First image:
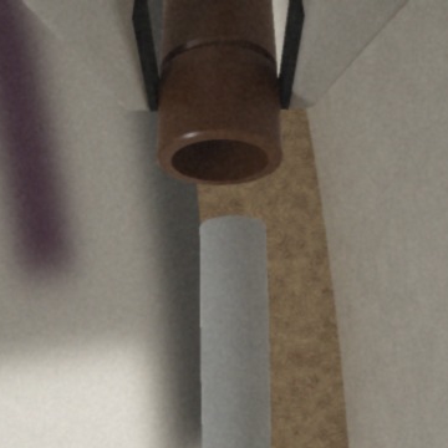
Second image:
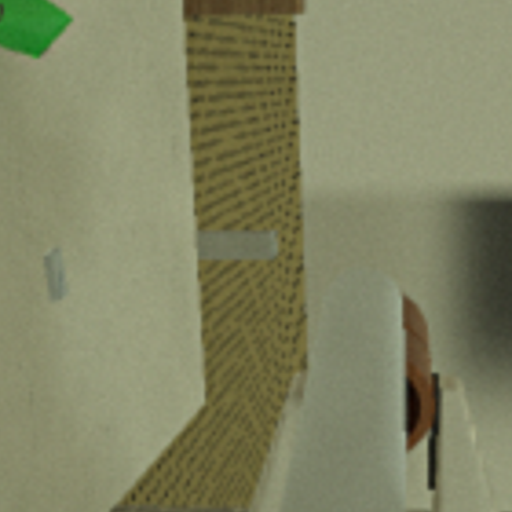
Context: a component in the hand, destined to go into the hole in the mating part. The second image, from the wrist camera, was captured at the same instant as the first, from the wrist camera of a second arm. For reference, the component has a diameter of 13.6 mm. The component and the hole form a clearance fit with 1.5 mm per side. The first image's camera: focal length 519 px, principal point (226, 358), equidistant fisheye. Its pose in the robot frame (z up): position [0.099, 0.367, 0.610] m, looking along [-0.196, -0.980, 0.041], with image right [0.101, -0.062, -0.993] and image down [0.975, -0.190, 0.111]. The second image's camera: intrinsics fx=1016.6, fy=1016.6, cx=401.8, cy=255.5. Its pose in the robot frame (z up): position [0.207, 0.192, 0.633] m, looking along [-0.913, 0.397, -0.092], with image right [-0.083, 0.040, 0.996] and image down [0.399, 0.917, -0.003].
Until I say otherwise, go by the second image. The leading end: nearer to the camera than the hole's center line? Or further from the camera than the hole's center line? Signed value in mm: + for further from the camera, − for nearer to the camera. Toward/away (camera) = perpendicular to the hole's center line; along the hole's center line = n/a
-21.3
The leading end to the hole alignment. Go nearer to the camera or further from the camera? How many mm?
further, 21.3 mm
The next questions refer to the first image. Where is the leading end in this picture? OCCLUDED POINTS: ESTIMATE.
(232, 226)
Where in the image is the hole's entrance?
(220, 161)
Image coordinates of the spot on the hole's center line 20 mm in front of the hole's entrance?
(221, 275)
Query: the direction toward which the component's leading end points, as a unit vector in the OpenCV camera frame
[-0.02, -1.00, 0.07]
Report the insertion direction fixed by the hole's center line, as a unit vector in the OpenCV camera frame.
[-0.02, -1.00, 0.07]
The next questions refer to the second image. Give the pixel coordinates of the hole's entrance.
(375, 408)
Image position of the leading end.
(363, 305)
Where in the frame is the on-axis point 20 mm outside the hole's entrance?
(373, 460)
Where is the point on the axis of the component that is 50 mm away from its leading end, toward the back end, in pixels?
(350, 437)
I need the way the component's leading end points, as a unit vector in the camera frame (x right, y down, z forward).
[-0.01, -0.28, 0.96]
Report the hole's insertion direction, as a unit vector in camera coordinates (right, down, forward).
[-0.01, -0.28, 0.96]
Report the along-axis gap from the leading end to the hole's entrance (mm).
4.7 mm
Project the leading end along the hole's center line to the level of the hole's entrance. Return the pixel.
(364, 296)
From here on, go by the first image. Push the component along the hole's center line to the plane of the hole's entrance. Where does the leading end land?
(232, 205)
